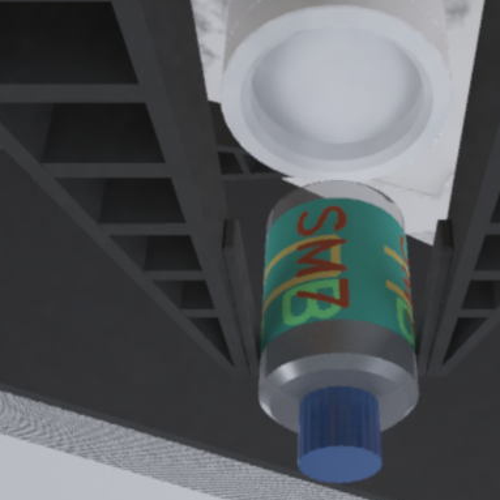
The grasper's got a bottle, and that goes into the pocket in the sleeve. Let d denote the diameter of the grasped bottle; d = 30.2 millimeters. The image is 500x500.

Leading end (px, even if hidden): (335, 224)
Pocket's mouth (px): (336, 106)
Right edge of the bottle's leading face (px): (394, 223)
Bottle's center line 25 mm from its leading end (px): (337, 315)
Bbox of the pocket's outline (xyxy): [249, 34, 424, 166]
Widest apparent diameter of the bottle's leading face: 118 px
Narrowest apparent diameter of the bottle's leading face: 82 px
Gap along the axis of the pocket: 24.0 mm
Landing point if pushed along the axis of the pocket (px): (335, 142)
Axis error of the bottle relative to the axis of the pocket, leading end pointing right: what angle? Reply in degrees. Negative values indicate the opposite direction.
-1
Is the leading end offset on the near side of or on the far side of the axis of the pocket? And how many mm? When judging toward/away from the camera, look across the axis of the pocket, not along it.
Far side, 11.2 mm
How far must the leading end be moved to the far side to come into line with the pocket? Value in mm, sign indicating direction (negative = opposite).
-11.2
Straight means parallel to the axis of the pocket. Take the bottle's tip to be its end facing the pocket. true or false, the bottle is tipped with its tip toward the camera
false
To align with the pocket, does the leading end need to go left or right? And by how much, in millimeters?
Right, 0.3 mm
